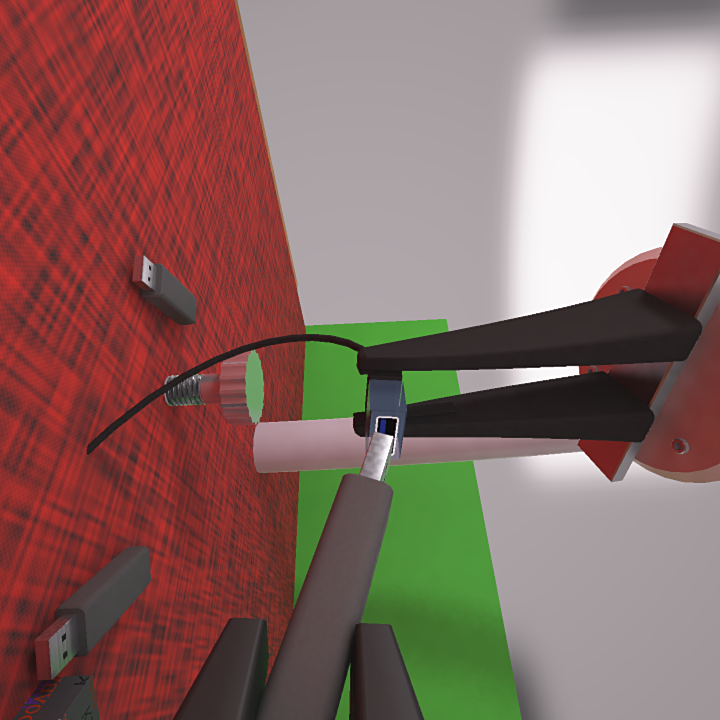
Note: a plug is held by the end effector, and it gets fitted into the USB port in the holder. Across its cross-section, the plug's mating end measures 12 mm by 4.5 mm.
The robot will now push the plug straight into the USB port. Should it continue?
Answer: Not yet. Tilt the plug's rear end 17° right and 11° towards the camera, pivoting on its leading end. Move the plug 0.11 cm right and 0.79 cm away from the camera. Then push it straight in.

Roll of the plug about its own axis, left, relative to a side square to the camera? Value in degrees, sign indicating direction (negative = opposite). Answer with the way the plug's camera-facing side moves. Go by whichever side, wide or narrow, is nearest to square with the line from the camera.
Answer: 5

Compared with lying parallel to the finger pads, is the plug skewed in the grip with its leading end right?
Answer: yes

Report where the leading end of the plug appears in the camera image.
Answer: (381, 449)

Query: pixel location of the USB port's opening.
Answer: (385, 436)

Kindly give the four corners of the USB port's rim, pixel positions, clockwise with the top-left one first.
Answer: (378, 417), (397, 418), (392, 454), (374, 453)

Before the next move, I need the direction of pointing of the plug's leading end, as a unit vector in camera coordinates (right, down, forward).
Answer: [0.29, -0.67, 0.69]

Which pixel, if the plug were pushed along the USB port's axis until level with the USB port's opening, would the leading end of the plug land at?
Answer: (379, 412)

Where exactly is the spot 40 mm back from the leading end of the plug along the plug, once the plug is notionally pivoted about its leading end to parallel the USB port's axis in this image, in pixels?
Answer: (392, 644)
